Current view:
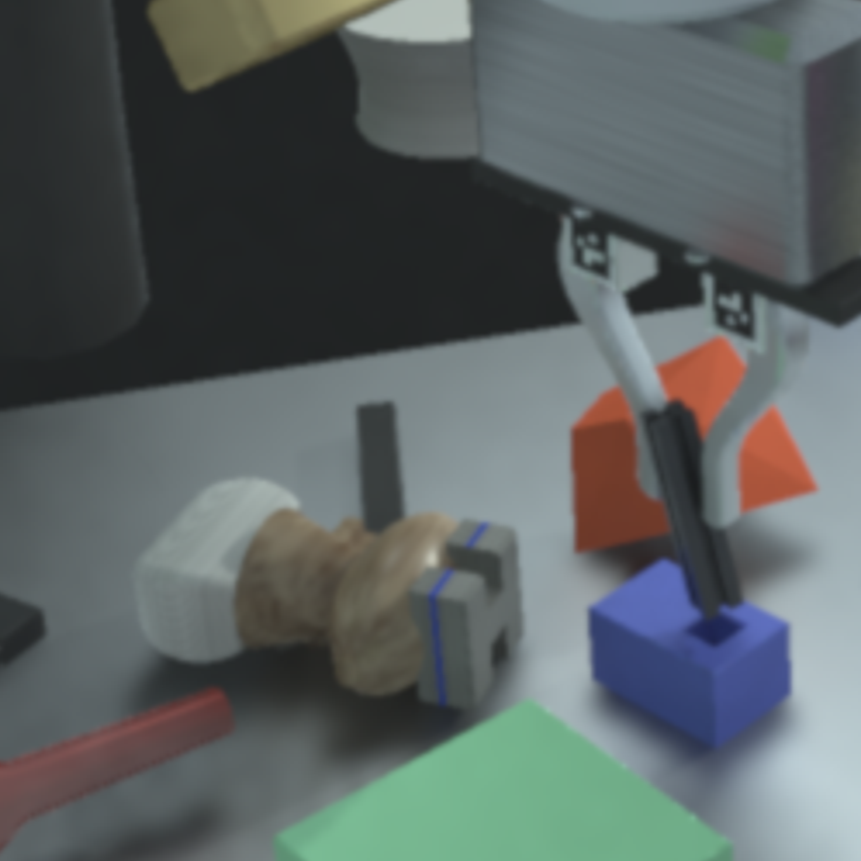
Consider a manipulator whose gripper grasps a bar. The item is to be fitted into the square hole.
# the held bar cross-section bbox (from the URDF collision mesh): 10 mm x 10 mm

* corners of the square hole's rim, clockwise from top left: [682, 628], [712, 608], [745, 625], [715, 645]
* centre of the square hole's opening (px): [713, 626]
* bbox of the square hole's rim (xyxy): [682, 608, 745, 645]
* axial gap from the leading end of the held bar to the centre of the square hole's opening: 5.6 mm
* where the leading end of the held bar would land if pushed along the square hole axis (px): [717, 623]
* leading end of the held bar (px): [716, 604]
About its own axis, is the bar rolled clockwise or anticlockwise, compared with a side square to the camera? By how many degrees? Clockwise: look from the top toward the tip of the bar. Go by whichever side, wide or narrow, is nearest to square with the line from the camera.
Can't tell exactly from this view: somewhere between 9.0° clockwise and 23.0° anticlockwise. I'd look again from closer, or from another side.
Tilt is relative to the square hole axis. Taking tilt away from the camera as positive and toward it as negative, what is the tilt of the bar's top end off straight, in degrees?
+5.0°
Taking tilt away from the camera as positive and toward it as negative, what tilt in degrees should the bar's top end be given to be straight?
-5.0°
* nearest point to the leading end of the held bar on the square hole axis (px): [713, 607]
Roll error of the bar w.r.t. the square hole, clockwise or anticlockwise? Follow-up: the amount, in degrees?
Can't tell exactly from this view: probably between 31.0° clockwise and 1.0° anticlockwise. A closer look or another angle would help.
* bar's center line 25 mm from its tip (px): [693, 512]
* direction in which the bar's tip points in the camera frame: [0.22, 0.90, 0.39]
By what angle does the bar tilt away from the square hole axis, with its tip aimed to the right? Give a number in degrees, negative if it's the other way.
11.0
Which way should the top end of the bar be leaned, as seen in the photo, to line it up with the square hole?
Right
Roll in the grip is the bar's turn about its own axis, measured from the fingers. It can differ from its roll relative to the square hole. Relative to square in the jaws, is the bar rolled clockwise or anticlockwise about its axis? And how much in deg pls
Hard to tell from this view: somewhere between 48.0° clockwise and 15.0° clockwise. A closer look or another angle would help.
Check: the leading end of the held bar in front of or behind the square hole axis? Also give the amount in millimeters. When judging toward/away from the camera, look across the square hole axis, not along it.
1.2 mm behind
